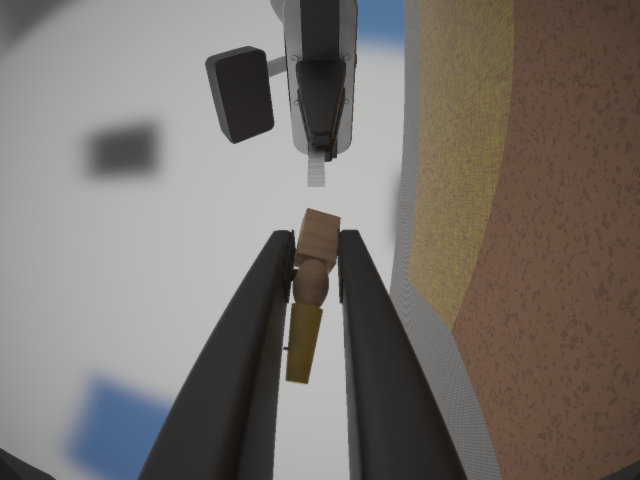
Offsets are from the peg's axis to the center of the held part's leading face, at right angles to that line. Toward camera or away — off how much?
0.7 mm toward the camera.
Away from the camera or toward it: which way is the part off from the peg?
toward
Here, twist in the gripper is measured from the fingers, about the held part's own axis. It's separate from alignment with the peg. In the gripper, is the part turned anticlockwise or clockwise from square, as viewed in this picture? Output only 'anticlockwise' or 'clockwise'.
clockwise
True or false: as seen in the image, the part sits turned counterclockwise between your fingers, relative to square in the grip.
False
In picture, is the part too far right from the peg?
Yes
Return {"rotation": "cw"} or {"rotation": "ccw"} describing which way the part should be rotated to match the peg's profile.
{"rotation": "ccw"}
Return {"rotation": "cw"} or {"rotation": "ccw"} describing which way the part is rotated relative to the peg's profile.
{"rotation": "cw"}
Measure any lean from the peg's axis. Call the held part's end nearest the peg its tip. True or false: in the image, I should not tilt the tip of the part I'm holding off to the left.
False
